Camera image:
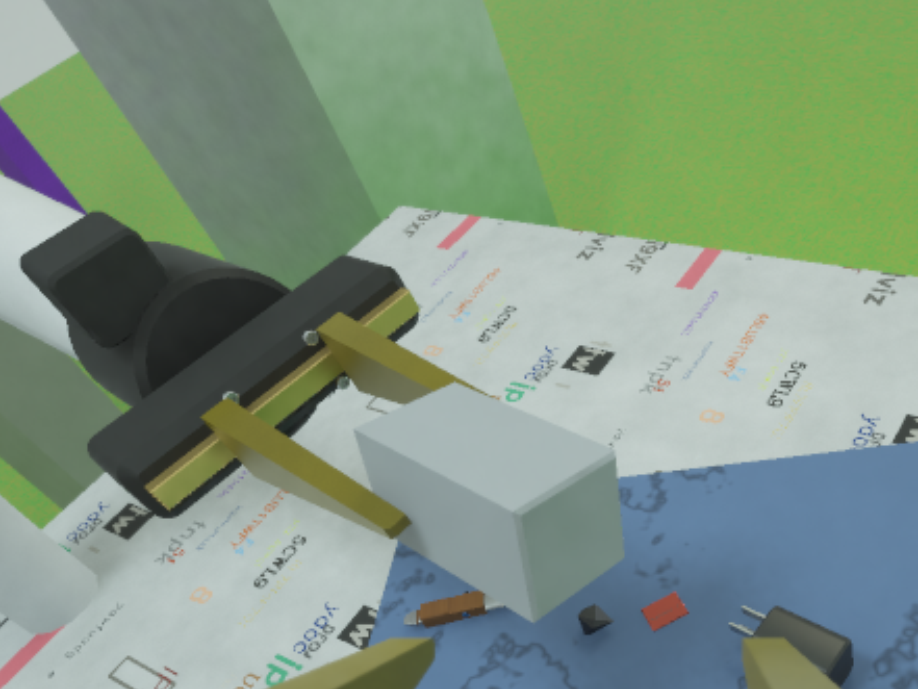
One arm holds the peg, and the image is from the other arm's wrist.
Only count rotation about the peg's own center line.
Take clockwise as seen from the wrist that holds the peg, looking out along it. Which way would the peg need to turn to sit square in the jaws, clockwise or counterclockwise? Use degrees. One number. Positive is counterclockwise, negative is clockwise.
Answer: -17.1
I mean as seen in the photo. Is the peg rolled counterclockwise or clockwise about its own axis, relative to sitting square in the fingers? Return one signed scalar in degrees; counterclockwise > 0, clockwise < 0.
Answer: -17.1
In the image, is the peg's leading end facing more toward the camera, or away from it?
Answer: toward
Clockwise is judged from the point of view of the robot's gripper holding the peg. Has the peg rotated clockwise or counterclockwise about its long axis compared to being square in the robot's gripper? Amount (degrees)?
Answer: 17.1° counterclockwise
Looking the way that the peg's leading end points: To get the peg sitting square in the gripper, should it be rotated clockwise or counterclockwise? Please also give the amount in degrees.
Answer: 17.1° clockwise
